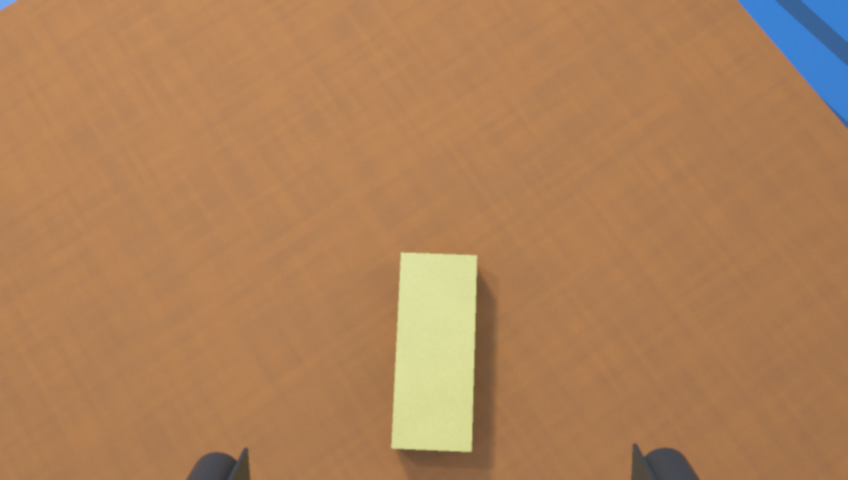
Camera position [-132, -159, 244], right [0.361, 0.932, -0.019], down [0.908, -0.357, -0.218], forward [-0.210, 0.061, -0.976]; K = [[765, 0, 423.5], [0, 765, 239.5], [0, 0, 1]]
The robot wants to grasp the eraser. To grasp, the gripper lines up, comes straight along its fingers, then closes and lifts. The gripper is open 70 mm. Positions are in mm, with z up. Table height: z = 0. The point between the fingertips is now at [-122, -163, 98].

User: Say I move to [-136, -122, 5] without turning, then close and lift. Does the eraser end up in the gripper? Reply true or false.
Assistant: false
